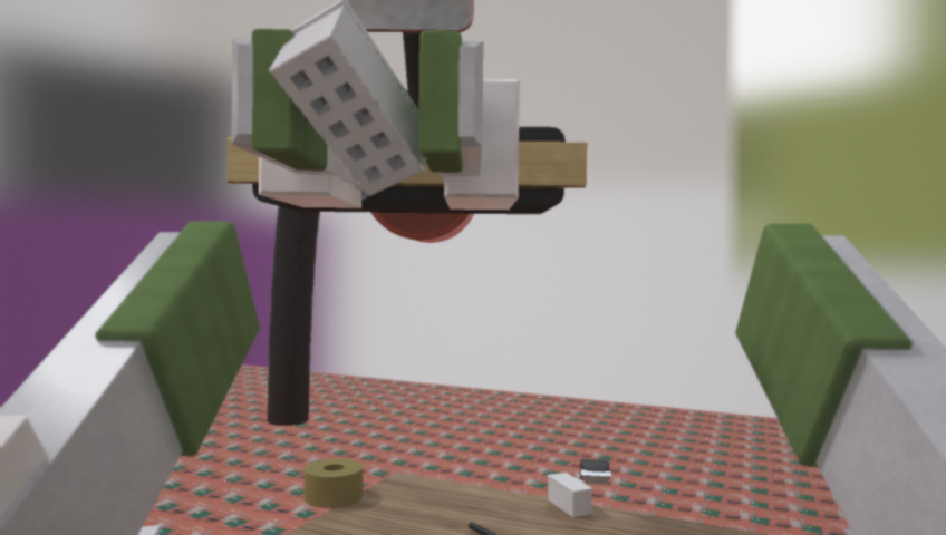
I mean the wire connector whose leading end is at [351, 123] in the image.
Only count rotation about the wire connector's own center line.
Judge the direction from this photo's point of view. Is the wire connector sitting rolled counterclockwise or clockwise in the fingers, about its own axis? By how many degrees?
Counterclockwise, 29°

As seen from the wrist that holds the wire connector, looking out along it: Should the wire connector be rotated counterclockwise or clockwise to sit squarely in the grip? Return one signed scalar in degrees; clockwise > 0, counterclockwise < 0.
-29
